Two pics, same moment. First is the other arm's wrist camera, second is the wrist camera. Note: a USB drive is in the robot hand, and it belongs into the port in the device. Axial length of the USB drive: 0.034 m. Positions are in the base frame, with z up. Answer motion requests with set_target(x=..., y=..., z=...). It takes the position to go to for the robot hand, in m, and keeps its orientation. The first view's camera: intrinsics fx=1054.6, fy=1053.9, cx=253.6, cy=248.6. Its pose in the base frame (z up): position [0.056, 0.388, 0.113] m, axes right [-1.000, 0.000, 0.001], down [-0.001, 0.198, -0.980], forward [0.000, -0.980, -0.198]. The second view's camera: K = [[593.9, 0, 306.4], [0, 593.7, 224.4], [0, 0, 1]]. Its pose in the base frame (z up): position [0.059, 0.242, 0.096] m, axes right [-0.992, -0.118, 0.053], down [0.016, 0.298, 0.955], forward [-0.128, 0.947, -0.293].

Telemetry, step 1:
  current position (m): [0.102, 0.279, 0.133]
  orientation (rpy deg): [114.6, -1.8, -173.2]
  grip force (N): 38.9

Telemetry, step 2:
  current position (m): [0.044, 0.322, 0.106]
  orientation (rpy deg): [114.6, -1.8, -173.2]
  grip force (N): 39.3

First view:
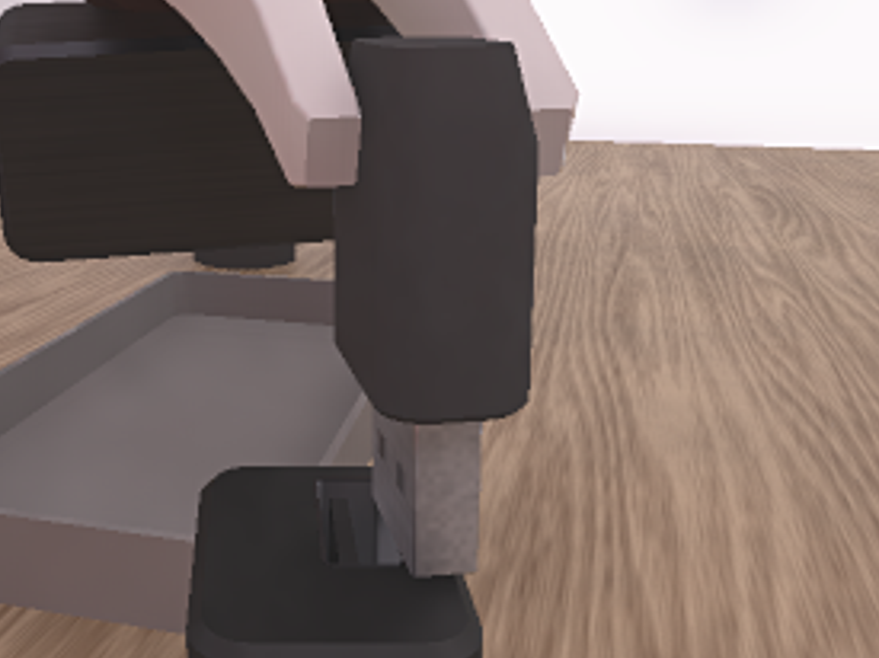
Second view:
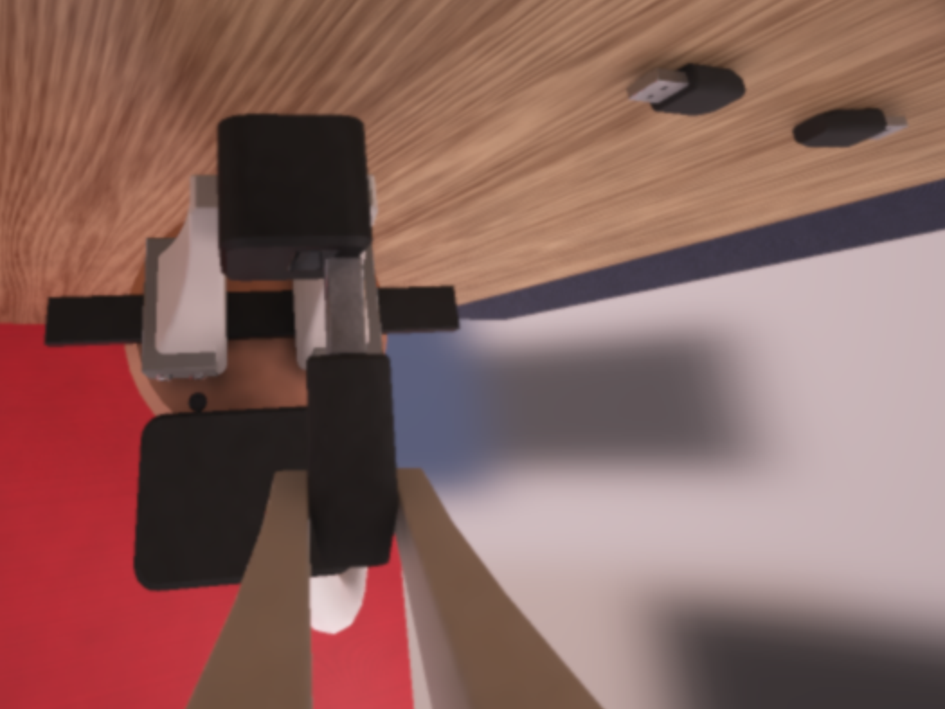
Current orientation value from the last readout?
[114.6, -1.8, -173.2]
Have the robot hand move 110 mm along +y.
set_target(x=0.044, y=0.432, z=0.106)
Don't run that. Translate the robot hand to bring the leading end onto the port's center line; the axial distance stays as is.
set_target(x=0.048, y=0.320, z=0.106)
